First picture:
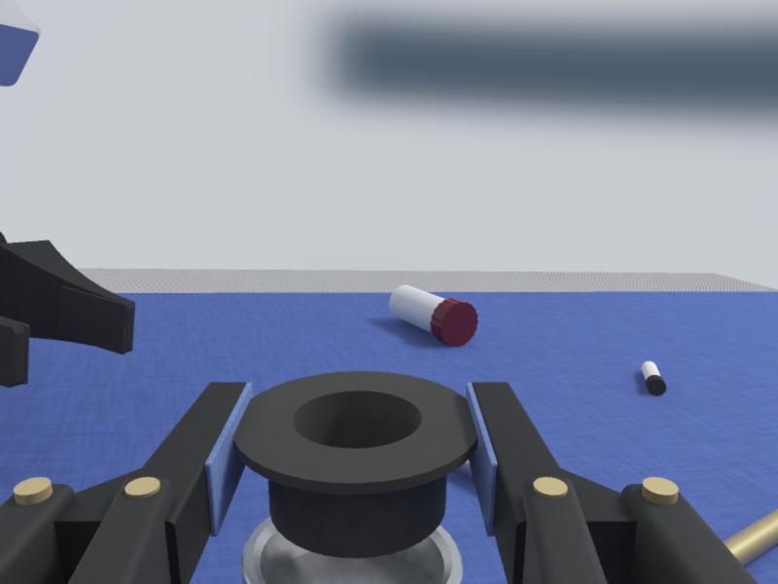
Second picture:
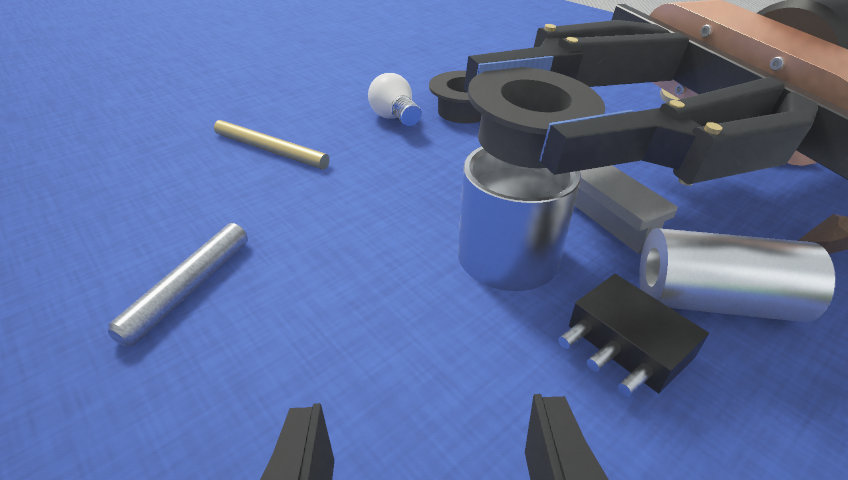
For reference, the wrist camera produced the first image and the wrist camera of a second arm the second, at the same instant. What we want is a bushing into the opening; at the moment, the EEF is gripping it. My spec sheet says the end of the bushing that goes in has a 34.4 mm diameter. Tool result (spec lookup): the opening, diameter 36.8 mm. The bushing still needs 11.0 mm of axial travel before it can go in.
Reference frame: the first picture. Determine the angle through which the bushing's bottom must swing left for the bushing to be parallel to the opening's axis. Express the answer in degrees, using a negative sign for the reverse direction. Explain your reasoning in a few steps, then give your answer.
Bottom at (358, 501)
10 mm back along its center line: (357, 455)
If it were straight, that would be at (361, 454)
The difference has a component of 3.3 px left
At about 5.19 px/mm, that's 3.3 / 5.19 = 0.6 mm
Its tail end leans asin(0.6 / 10) = 3° that way, so its bottom points right
So: 3

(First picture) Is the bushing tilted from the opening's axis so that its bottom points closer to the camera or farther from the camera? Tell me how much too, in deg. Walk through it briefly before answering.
Bottom at (358, 501)
10 mm back along its center line: (357, 455)
If it were straight, that would be at (361, 454)
The difference has a component of 1.1 px closer to the camera
At about 2.37 px/mm, that's 1.1 / 2.37 = 0.5 mm
Its tail end leans asin(0.5 / 10) = 3° that way, so its bottom points farther from the camera
So: 3° farther

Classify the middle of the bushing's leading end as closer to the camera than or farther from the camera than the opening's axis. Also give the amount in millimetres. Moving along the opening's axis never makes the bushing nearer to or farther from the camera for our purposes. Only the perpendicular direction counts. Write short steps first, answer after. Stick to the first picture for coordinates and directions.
The first picture: bottom at (358, 501), opening at (353, 551)
The second picture: bottom at (524, 141), opening at (521, 168)
Let g be the gap along the axis, d the offset away from the first picture's camera, and s the offset to the right in the first picture
s ≈ 0.4 mm
In the first picture it looks 9.2 mm out along the axis: 0.83 g + 0.56 d = 9.2
In the second picture it looks 9.6 mm out along the axis: 0.86 g - 0.31 d + 0.41 s = 9.6
Solving: g = 11.0 mm, d = 0.1 mm
So: 0.1 mm farther
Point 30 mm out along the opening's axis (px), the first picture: (361, 411)
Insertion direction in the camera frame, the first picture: [-0.06, 0.97, 0.23]
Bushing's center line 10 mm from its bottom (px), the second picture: (530, 116)
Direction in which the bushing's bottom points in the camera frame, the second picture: [-0.08, 0.74, 0.67]
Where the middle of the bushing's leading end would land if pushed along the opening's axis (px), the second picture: (520, 167)
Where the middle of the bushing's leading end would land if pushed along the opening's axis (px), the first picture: (355, 551)
